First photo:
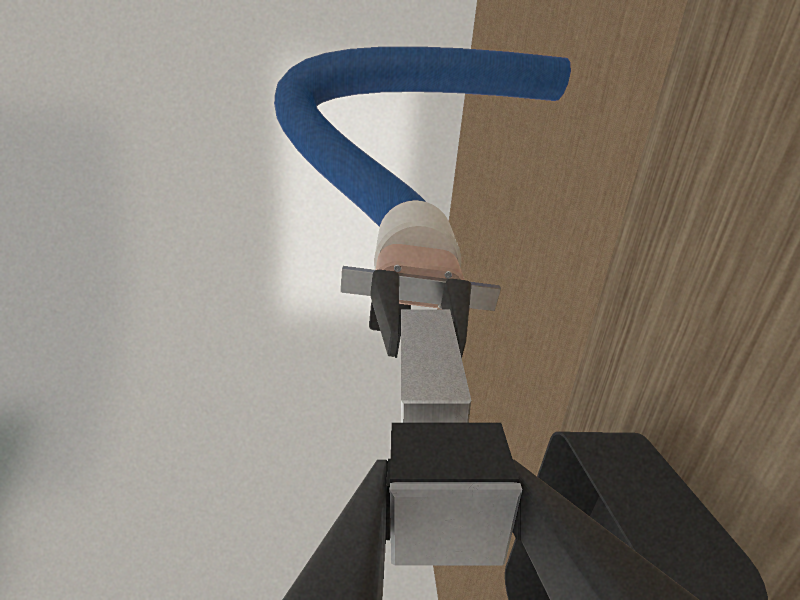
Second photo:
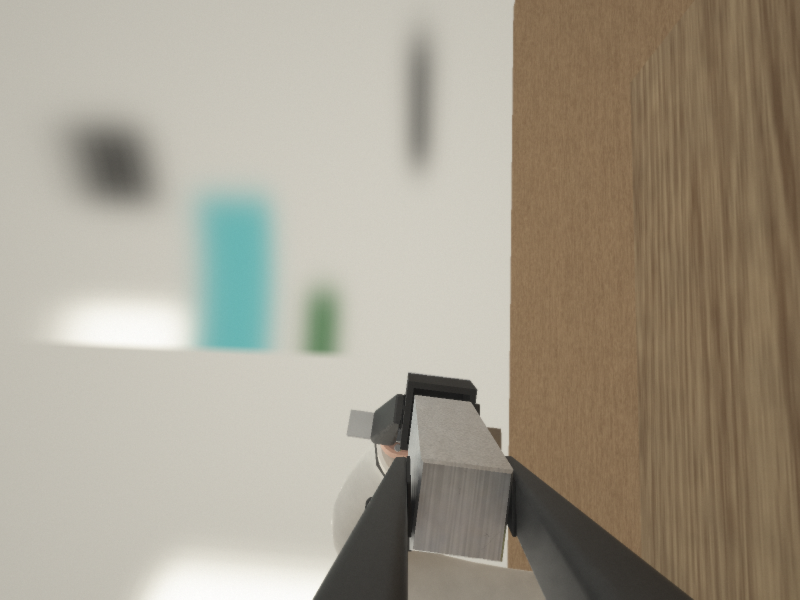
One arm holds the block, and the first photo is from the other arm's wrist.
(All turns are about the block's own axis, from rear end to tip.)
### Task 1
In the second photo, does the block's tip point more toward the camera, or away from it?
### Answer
away
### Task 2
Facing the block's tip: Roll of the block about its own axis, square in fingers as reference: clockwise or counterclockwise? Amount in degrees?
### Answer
8° counterclockwise
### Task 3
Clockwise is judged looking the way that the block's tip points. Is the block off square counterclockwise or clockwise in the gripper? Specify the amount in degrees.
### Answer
8° clockwise
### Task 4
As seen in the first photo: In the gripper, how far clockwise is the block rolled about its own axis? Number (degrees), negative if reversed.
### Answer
-8
